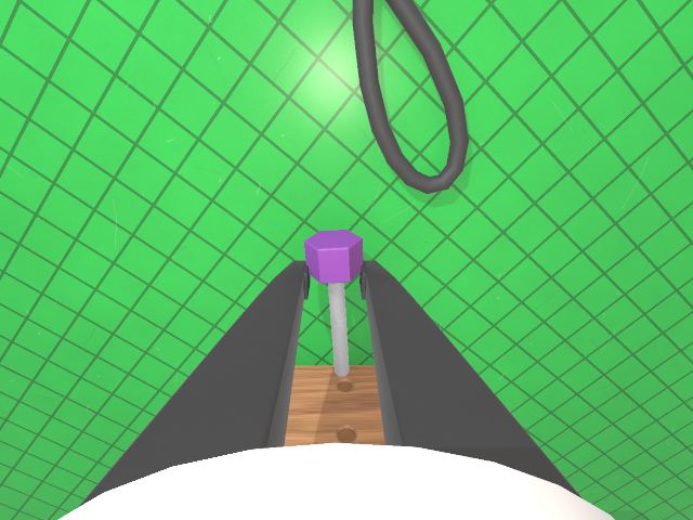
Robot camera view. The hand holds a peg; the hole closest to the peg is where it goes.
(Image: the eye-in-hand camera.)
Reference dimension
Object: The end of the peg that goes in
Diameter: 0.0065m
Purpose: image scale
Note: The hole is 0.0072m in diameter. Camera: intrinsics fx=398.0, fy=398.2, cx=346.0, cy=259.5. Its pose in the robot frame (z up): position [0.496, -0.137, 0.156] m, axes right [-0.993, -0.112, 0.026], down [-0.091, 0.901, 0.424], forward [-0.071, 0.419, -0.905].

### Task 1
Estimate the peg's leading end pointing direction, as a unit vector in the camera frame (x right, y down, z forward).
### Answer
[0.05, 0.90, 0.42]

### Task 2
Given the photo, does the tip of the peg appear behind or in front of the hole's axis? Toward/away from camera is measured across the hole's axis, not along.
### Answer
behind

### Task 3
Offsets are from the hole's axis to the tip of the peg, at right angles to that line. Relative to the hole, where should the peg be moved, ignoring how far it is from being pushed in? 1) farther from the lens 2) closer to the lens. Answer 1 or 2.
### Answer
2

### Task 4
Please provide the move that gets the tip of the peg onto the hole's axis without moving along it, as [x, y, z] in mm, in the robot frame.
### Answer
[-1.3, -0.1, 2.5]

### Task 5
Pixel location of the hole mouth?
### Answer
[345, 385]

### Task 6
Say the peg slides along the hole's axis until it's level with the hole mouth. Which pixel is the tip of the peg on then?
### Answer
[342, 381]

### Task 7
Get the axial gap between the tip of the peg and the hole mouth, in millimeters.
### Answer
4 mm

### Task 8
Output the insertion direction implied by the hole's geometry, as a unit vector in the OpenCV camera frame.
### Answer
[-0.02, 0.91, 0.42]

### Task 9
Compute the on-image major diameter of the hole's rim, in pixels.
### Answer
16 px

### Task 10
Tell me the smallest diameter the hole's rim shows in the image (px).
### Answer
11 px

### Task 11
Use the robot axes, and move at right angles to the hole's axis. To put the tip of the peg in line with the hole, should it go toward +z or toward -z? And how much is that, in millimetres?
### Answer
+z, 3 mm

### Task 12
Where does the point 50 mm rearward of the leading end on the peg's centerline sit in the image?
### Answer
[335, 275]

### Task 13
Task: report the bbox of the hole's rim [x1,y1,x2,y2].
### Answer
[337, 379, 353, 391]

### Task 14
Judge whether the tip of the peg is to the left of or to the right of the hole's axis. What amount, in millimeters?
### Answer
left, 1 mm

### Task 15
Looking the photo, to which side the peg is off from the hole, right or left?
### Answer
Left

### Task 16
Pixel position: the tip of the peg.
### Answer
[342, 374]

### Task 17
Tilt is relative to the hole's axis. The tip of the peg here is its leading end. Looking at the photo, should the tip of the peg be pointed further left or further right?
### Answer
It should be pointed further left.

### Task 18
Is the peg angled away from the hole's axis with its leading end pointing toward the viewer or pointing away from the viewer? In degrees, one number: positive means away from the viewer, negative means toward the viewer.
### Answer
0

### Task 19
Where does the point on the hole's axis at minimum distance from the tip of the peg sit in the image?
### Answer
[345, 378]

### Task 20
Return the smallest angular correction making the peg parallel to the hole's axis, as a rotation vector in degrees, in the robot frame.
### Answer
[0, 0, -4]

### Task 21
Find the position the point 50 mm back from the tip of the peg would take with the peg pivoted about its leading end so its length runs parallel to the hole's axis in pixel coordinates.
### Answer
[343, 275]
